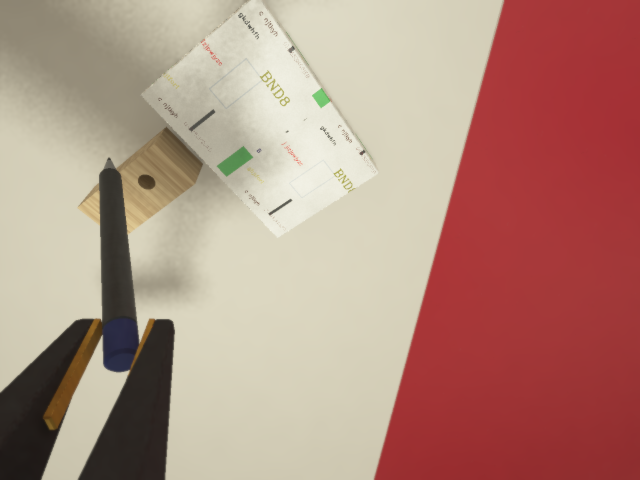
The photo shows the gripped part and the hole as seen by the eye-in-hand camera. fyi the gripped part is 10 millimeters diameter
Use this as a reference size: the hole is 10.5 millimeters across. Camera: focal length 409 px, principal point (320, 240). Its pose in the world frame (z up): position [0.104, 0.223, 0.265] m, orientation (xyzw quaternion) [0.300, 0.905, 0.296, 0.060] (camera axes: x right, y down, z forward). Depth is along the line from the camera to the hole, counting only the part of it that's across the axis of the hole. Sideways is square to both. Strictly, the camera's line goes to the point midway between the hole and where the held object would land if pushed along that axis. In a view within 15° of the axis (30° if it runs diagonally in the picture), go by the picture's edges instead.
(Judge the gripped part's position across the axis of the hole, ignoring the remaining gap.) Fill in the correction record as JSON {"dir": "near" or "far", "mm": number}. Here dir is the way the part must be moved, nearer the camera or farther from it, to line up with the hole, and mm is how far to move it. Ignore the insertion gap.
{"dir": "far", "mm": 14.4}
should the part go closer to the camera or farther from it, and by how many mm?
farther from the camera, 14.4 mm
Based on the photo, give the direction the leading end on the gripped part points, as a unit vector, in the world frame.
[0.25, -0.24, -0.94]
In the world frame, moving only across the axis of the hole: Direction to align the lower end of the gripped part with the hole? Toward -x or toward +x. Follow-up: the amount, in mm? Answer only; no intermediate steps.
+x, 9.5 mm
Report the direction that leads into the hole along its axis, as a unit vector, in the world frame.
[0.00, 0.00, -1.00]
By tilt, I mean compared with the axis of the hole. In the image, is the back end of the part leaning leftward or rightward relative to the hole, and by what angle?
Rightward, 16.3°
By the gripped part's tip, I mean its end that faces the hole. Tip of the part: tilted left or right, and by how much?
Left by 16.3°
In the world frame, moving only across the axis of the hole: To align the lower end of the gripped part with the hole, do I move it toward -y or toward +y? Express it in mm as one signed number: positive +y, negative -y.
25.5
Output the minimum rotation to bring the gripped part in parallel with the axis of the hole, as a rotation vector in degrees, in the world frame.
[14, 14, 0]
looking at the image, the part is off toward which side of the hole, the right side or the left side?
the left side
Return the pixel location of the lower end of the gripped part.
(109, 158)
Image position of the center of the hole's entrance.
(146, 182)
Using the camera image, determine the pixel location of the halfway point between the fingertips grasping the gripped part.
(127, 323)
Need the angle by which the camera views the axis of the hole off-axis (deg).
32.1°
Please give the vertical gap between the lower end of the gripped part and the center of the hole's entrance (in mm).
23.3 mm
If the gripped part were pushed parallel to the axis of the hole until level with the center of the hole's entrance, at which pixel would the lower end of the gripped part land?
(123, 141)
